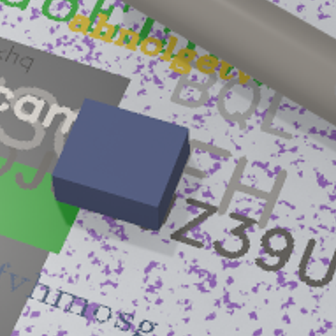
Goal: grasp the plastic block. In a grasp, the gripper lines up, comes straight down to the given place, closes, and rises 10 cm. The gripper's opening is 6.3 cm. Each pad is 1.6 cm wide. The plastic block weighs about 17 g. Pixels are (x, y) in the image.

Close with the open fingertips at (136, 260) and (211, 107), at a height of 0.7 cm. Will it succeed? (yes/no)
yes
